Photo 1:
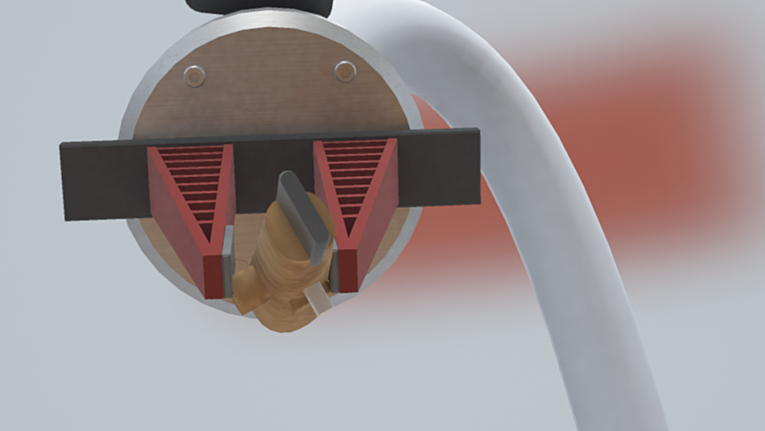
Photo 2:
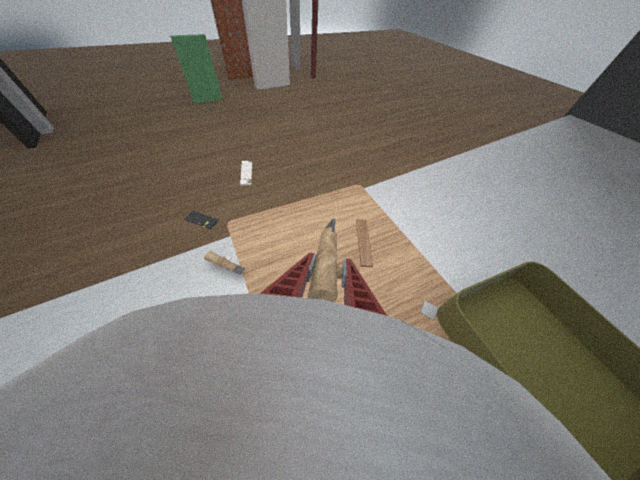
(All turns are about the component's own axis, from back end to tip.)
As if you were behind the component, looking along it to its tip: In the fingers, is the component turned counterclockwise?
no
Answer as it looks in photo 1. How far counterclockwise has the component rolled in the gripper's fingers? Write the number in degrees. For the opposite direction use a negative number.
27
